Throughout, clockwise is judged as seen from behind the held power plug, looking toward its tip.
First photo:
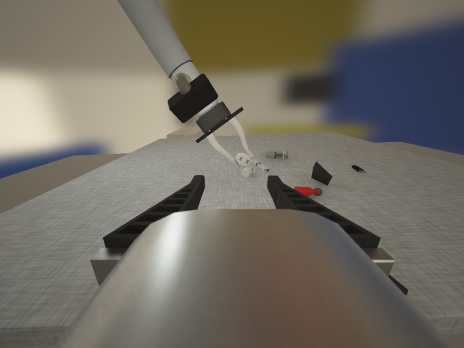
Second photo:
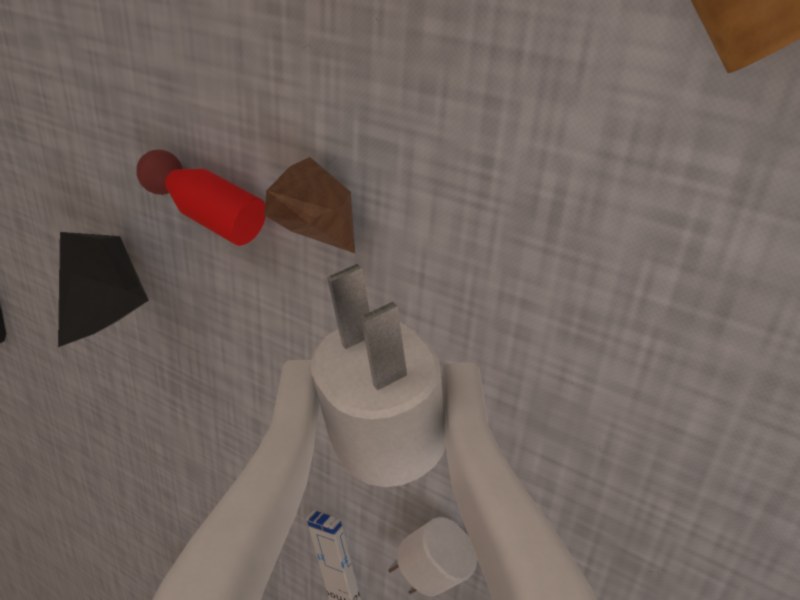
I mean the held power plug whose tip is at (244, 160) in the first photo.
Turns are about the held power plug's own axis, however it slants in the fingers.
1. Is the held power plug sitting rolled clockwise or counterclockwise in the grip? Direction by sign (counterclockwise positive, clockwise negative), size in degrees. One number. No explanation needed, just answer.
-30.1
